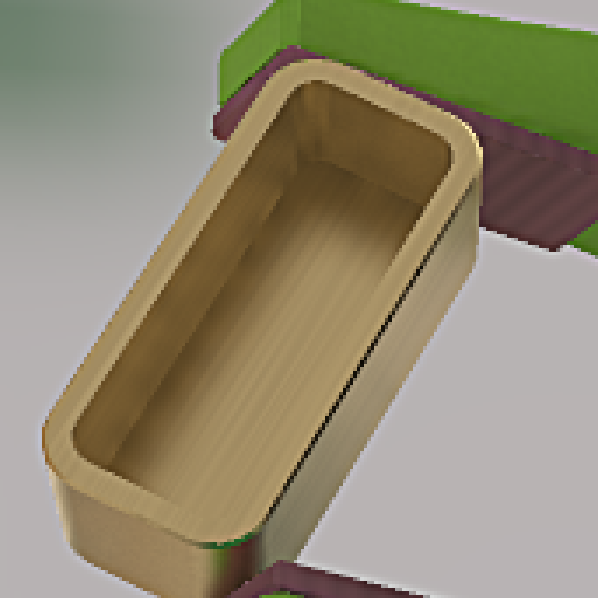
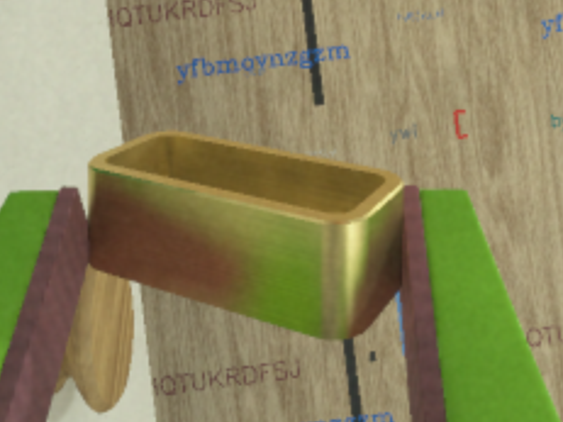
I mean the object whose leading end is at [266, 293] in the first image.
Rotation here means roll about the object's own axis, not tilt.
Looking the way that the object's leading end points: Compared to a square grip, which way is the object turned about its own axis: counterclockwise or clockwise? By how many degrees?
28 deg counterclockwise

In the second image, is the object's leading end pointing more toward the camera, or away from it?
Toward

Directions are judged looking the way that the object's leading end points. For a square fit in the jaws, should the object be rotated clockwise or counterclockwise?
Clockwise

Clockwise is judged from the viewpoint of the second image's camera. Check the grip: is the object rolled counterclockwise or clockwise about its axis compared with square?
Clockwise

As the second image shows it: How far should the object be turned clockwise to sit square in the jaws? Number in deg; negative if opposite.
-28
